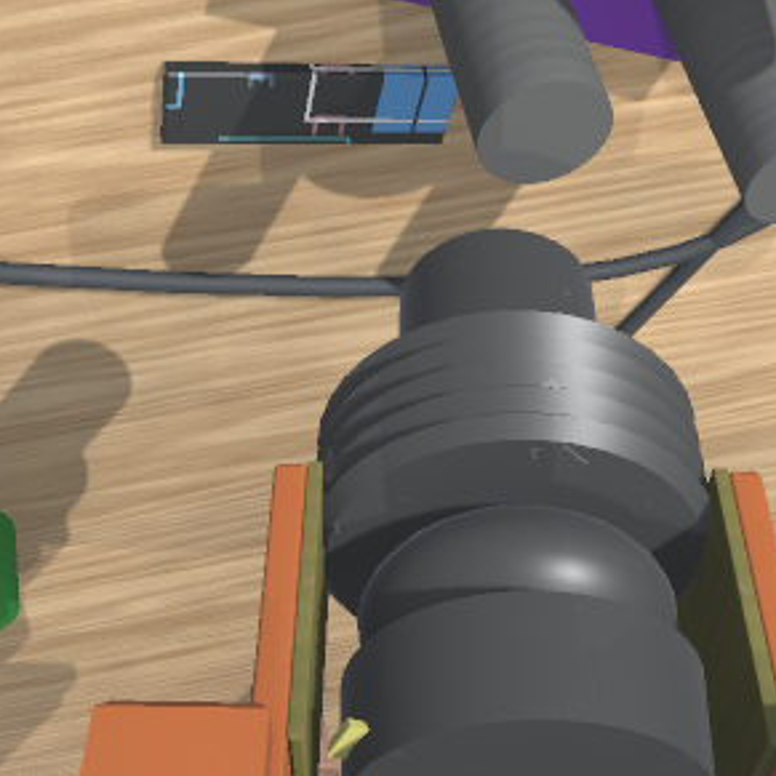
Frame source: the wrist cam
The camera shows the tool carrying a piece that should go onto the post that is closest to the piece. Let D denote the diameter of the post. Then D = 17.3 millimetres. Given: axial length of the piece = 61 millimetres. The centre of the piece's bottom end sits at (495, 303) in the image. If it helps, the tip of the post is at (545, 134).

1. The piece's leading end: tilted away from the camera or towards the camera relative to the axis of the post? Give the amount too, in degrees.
away, 14°
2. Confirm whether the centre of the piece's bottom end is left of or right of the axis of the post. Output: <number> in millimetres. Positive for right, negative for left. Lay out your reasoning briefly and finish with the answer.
Leading end at (495, 303), post at (545, 134)
Gap along the axis ≈ 22.9 mm
Pushed straight on, it lands at (451, 156)
Its miss has a component of 95.6 px left
Scale that way ≈ 8.21 px/mm
Offset = 95.6 / 8.21 = 11.6 mm
Answer: -11.6
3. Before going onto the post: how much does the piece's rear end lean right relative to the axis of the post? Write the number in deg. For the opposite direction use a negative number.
-8
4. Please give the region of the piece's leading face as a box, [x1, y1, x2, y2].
[399, 226, 591, 371]
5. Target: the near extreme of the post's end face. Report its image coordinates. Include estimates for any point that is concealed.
(532, 86)
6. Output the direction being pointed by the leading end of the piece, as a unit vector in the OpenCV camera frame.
[0.01, -0.75, 0.66]
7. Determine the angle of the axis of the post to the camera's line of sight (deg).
49°
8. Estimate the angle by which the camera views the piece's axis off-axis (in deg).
42°
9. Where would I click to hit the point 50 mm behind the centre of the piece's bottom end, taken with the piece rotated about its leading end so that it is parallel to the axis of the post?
(621, 723)
